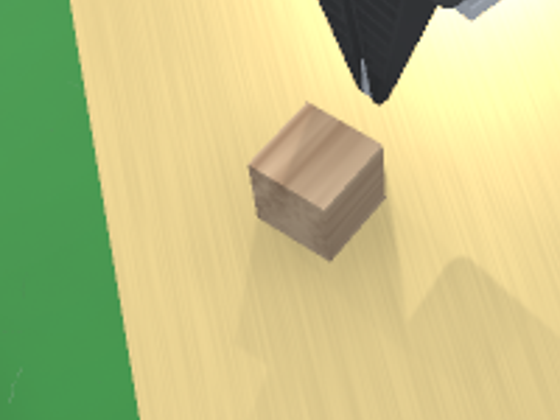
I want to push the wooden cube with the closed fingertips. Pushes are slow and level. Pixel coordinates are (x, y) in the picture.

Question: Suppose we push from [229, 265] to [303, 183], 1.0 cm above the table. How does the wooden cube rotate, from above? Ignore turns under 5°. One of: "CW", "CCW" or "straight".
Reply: CW
